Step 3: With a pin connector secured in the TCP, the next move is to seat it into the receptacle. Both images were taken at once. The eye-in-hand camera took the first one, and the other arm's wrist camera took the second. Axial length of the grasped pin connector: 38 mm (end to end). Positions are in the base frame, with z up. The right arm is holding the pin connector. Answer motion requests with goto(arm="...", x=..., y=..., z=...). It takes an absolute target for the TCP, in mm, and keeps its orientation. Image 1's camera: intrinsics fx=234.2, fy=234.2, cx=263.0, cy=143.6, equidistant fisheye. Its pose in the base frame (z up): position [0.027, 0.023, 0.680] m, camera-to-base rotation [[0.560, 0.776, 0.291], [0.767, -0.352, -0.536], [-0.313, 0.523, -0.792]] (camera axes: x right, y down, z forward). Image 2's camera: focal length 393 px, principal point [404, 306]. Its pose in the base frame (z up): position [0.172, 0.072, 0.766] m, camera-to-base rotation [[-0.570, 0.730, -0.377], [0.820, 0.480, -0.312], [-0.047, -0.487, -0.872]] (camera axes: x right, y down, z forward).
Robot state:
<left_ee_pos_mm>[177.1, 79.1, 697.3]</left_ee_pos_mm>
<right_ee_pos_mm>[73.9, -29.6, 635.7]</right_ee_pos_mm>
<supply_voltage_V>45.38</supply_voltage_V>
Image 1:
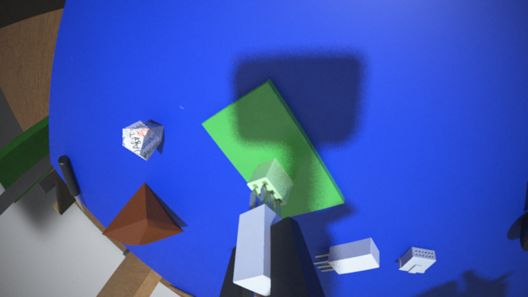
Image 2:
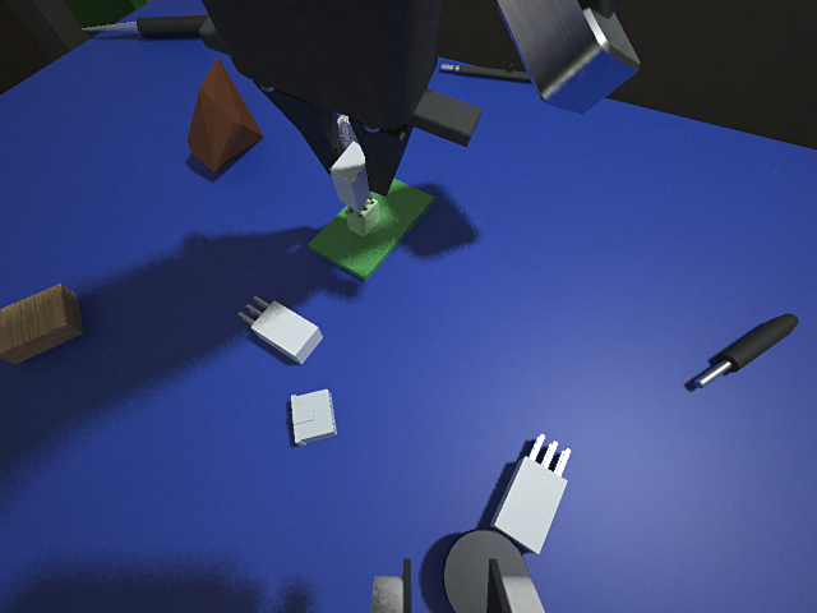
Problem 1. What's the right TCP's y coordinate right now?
-29.6
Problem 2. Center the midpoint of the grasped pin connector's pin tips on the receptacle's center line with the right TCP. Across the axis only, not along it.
goto(arm="right", x=73.7, y=-29.7, z=635.7)
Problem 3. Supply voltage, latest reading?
45.38 V
